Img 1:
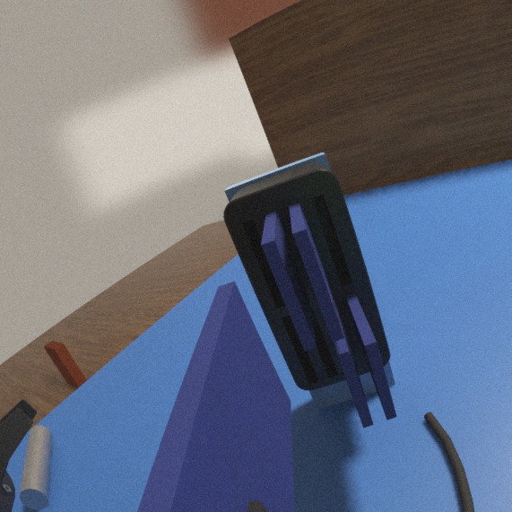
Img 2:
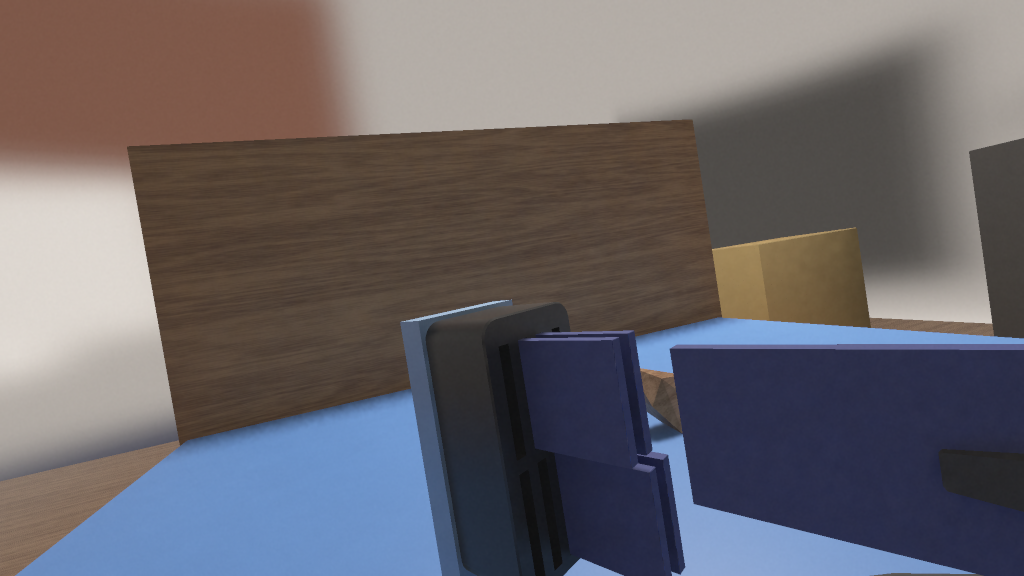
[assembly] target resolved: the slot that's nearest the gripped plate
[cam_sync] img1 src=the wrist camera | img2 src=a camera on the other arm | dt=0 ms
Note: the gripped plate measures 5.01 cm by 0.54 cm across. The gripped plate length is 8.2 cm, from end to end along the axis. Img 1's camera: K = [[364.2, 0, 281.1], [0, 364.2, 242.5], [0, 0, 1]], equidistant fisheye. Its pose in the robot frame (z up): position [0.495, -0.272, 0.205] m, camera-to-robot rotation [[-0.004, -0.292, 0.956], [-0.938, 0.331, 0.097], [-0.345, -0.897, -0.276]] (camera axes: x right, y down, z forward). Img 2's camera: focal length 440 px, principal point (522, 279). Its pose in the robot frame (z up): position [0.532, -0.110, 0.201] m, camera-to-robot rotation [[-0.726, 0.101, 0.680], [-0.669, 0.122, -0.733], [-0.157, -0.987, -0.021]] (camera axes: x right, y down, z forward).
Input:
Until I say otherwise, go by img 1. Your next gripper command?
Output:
It's lined up and straight, so slide it straight in.
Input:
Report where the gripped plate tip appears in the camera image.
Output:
(257, 349)
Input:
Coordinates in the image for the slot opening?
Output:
(265, 265)
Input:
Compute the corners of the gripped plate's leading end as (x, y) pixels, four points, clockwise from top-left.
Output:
(218, 286), (234, 280), (290, 400), (276, 404)
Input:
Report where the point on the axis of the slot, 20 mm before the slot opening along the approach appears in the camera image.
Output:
(264, 280)
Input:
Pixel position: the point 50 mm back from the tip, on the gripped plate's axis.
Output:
(245, 471)
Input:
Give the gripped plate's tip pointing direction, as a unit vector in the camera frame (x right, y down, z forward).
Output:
[0.00, -0.29, 0.96]
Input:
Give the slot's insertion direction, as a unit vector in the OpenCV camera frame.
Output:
[0.00, -0.29, 0.96]
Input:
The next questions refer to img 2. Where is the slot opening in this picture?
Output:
(512, 401)
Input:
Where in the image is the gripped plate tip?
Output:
(684, 423)
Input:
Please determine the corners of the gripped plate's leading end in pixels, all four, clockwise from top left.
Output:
(669, 348), (676, 344), (699, 495), (693, 503)
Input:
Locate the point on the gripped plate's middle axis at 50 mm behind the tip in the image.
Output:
(885, 448)
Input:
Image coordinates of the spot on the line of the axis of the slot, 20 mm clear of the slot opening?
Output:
(547, 406)
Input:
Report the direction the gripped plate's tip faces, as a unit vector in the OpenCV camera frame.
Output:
[-0.73, 0.10, 0.68]
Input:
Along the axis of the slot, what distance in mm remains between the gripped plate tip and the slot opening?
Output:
78 mm
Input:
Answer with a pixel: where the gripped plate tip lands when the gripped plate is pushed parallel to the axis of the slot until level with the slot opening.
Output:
(512, 401)
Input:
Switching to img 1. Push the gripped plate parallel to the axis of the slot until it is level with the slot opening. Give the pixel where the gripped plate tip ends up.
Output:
(265, 266)
